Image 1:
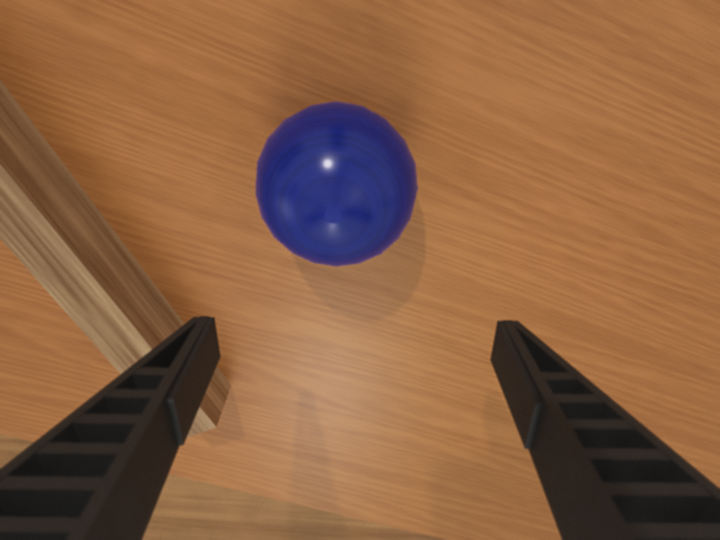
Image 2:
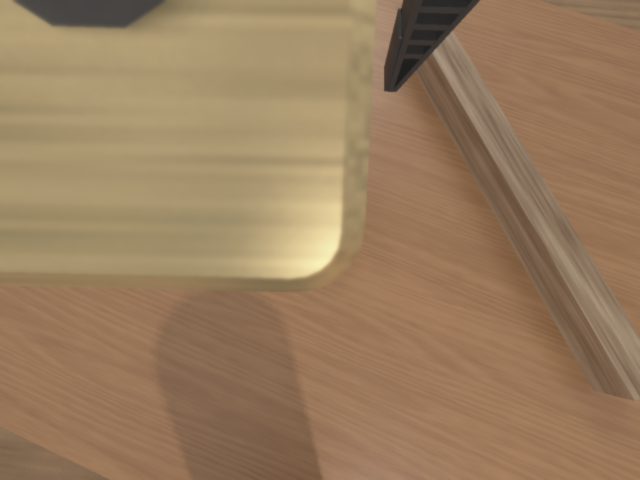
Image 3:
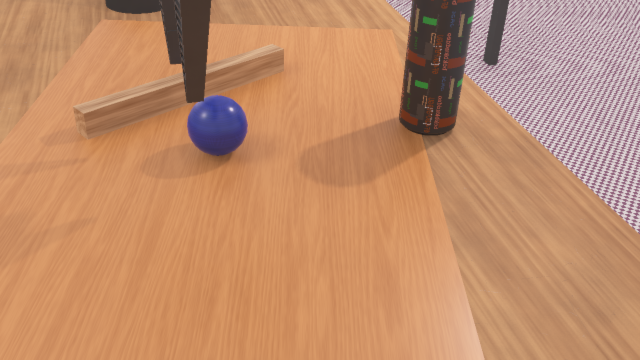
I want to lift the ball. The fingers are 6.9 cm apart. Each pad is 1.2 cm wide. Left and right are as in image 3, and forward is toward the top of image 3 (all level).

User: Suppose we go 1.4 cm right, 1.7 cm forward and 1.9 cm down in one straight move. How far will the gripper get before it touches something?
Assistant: All the way
